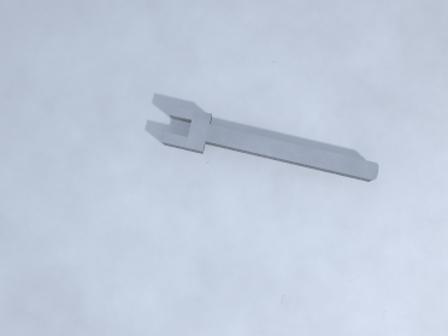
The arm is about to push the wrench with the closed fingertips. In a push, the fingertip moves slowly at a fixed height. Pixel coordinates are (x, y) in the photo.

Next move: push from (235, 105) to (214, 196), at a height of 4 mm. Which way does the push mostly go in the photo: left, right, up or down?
down

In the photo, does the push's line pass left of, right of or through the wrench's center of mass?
Left of it

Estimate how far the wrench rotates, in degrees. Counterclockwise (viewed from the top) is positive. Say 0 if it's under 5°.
38
